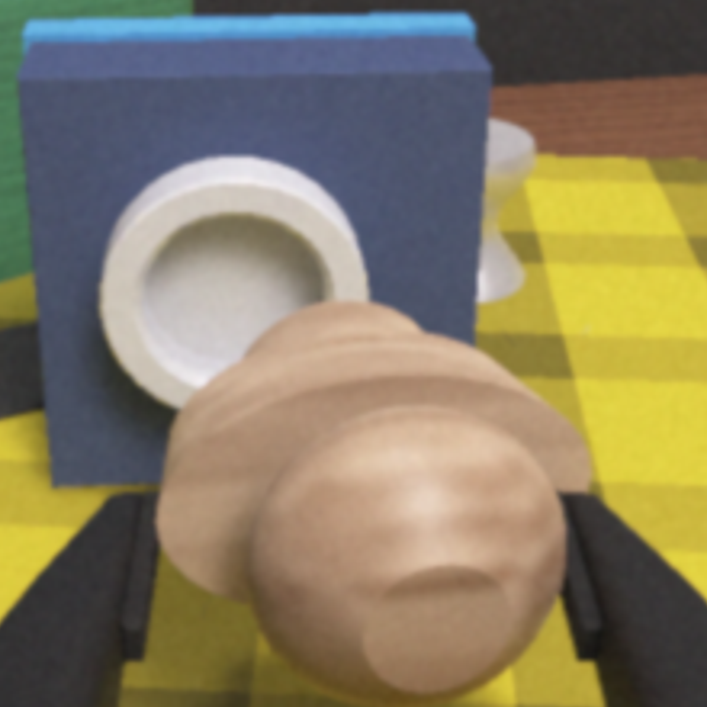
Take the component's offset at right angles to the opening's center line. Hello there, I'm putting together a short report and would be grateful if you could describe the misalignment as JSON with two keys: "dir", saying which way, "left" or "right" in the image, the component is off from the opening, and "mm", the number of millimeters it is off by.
{"dir": "right", "mm": 10}

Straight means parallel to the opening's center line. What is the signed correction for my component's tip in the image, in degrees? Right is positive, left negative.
6.6°

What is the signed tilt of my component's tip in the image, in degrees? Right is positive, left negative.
-6.6°

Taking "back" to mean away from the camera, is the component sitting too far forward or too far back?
too far forward

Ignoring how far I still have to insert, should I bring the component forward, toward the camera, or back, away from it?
I should bring it back.

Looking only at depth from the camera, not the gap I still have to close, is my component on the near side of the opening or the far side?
It's on the near side.
